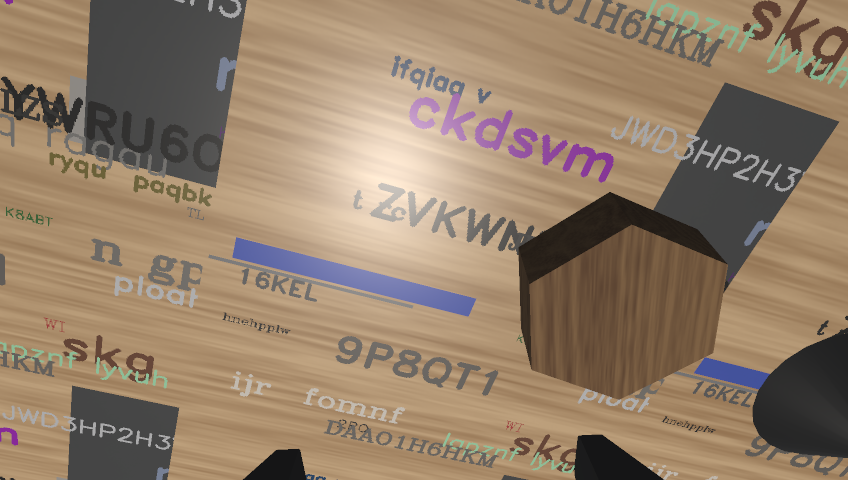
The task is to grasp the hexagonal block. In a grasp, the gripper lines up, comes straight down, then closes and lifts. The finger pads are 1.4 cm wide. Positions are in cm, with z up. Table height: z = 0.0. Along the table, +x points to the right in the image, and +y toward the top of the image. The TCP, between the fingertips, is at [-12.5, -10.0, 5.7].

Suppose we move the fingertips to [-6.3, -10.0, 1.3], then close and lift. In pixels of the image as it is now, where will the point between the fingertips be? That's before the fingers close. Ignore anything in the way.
[628, 345]

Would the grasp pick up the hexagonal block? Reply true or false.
true
